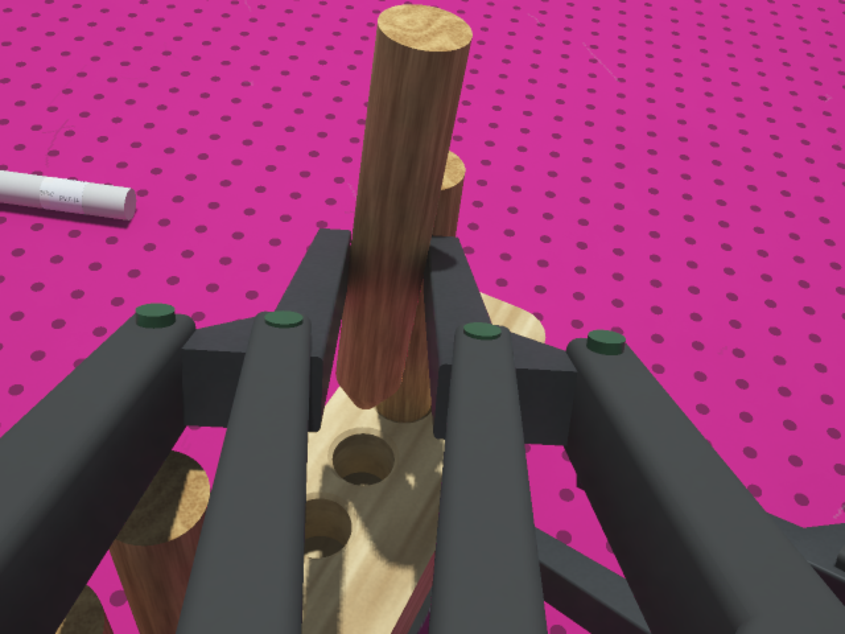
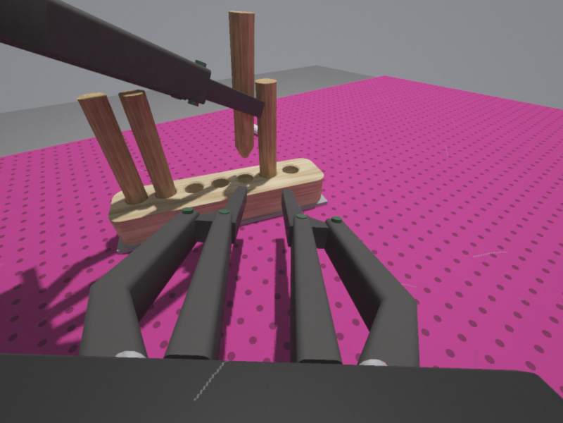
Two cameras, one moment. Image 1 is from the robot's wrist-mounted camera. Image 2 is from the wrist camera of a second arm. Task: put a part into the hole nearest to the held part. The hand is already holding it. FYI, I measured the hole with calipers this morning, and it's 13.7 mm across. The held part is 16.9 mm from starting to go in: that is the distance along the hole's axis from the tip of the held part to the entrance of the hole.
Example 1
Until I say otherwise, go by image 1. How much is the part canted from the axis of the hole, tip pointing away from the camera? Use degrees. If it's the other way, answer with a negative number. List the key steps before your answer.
If it were straight, the part would be seen about 38° from end-on
It's seen about 39° from end-on
Its rear end leans 39 - 38 = 1° away from the camera, so its tip points towards the camera
Final answer: -1
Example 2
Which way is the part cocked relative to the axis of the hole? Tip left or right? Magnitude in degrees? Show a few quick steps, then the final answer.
Tip at (364, 400)
50 mm back along its center line: (395, 209)
If it were straight, that would be at (375, 212)
The difference has a component of 20.1 px right
At about 6.07 px/mm, that's 20.1 / 6.07 = 3.3 mm
Its rear end leans asin(3.3 / 50) = 4° that way, so its tip points left
Final answer: Left, 4°
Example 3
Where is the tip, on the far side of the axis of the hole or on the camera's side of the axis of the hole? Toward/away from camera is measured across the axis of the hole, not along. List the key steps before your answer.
Image 1: tip at (364, 400), hole at (363, 456)
Image 2: tip at (244, 156), hole at (244, 177)
Let g be the gap along the axis, d the offset away from image 1's camera, and s the offset to the right in image 1
s ≈ -0.4 mm
In image 1 it looks 11.4 mm out along the axis: 0.56 g + 0.83 d = 11.4
In image 2 it looks 15.3 mm out along the axis: 0.85 g + 0.32 d - 0.41 s = 15.3
Solving: g = 16.9 mm, d = 2.3 mm
Final answer: Far side
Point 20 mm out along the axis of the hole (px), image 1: (367, 399)
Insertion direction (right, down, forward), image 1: [-0.08, 0.69, 0.72]
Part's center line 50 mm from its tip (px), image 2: (243, 81)
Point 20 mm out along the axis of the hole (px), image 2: (242, 153)
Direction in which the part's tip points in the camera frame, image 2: [-0.06, 0.75, 0.66]
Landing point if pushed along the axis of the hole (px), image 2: (246, 176)
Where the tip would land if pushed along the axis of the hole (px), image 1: (362, 447)
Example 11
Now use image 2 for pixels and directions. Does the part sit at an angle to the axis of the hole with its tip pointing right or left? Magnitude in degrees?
Left, 3°
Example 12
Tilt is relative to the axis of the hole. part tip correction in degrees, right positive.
3
